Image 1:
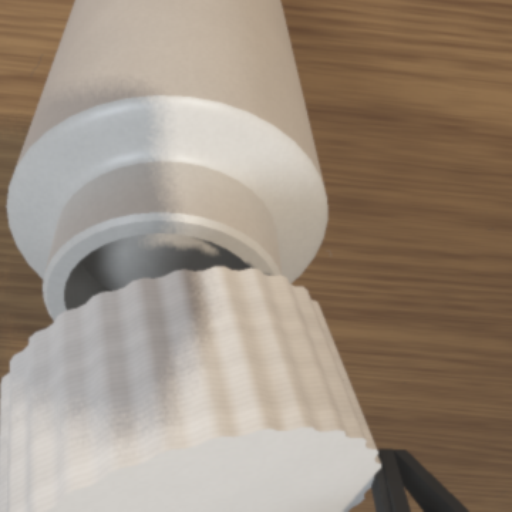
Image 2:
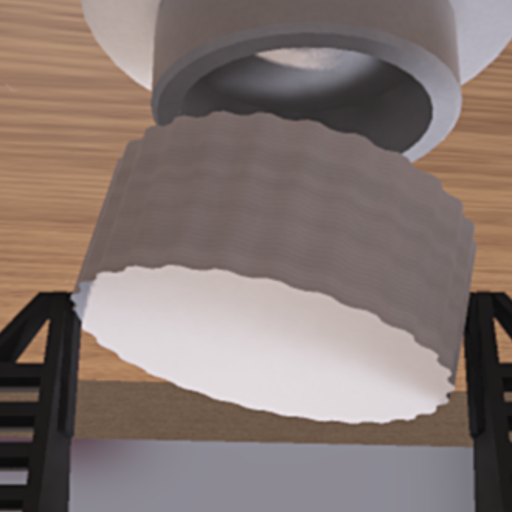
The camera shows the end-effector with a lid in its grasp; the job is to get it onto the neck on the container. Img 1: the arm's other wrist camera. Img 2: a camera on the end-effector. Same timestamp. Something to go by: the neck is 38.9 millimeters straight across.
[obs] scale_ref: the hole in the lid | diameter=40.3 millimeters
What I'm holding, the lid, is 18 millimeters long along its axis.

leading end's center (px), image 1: (169, 368)
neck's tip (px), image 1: (163, 302)
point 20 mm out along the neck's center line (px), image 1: (156, 439)
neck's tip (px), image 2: (305, 121)
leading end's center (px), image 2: (293, 222)
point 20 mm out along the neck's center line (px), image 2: (307, 269)
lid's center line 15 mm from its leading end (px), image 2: (266, 331)
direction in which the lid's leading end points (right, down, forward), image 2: [0.22, -0.90, 0.37]
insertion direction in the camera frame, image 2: [0.00, -0.95, 0.31]
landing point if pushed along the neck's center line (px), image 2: (292, 134)
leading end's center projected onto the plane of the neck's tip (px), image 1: (173, 289)
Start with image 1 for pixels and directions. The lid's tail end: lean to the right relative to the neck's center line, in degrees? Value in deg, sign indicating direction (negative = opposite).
+13.0
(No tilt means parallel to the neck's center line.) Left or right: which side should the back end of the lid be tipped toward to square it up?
Left
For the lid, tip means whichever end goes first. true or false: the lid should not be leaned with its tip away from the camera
false
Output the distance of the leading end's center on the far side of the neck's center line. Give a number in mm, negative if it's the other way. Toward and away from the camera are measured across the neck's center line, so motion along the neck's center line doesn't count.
-3.3
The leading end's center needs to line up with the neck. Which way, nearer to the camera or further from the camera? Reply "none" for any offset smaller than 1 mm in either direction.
further
